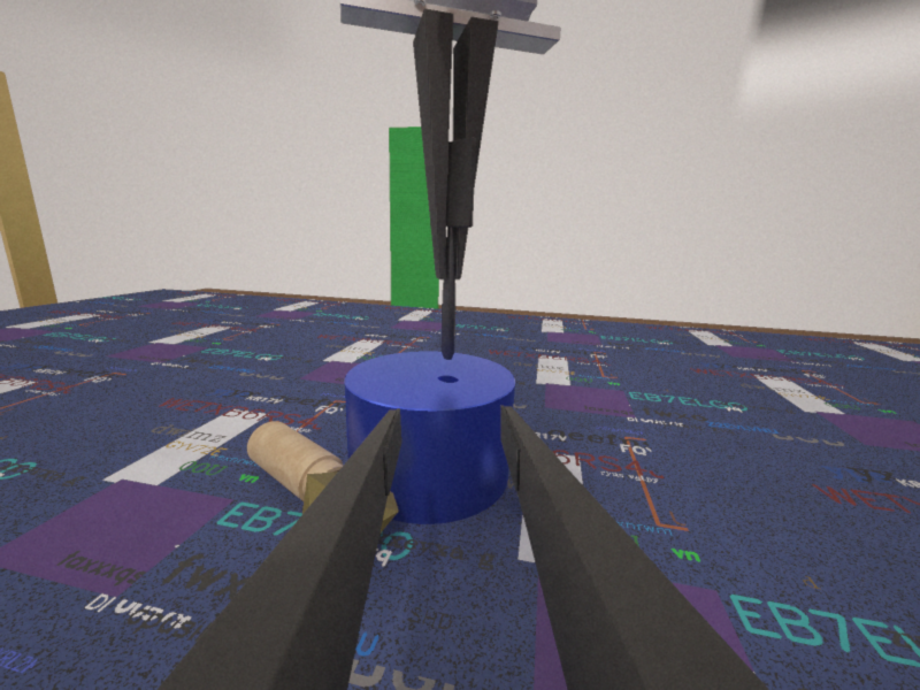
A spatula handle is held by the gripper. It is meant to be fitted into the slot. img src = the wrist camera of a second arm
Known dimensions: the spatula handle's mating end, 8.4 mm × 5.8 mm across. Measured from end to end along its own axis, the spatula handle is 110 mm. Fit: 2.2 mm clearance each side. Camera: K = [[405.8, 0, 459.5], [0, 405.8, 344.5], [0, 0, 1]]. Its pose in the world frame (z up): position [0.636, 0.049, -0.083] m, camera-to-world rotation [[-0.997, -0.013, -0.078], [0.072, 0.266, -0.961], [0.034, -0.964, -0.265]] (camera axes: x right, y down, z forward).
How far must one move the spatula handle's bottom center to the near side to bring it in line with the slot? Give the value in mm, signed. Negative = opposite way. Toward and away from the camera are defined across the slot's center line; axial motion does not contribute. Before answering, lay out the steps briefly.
Bottom at (447,358), slot at (448,379)
Gap along the axis ≈ 11.2 mm
Pushed straight in, it lands at (447,377)
Its miss has a component of 1.2 px to the far side
Scale that way ≈ 0.62 px/mm
Offset = 1.2 / 0.62 = 1.9 mm
So: 1.9
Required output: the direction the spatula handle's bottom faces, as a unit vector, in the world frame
[0.00, 0.00, -1.00]
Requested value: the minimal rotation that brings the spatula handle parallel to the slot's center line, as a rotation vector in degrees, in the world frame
[0, 0, 0]
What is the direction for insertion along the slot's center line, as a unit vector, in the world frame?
[0.00, 0.00, -1.00]
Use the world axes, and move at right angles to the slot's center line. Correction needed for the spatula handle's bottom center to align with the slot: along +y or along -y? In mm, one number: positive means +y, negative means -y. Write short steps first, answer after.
Move right ≈ 0.5 mm, along [-1.00, 0.05, 0.00]
Move to the far side ≈ -1.9 mm, along [-0.05, -1.00, 0.00]
y: 0.5 × 0.05 + -1.9 × -1.0 = 1.9 mm
So: 1.9
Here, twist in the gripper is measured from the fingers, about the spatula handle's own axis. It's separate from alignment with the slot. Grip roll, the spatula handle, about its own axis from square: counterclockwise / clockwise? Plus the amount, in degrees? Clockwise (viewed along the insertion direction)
Hard to tell from this view: somewhere between 4° clockwise and 32° counterclockwise. I'd look again from closer, or from another side.
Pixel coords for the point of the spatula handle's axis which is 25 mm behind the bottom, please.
(448,314)
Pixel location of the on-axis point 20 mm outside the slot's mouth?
(449,344)
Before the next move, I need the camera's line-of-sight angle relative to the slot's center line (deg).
70
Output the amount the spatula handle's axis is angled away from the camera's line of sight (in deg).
73
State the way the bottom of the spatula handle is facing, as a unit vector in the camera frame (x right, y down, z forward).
[-0.03, 0.96, 0.26]
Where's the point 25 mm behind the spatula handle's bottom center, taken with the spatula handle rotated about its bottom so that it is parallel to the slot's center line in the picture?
(448,314)
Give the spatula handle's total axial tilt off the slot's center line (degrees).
0
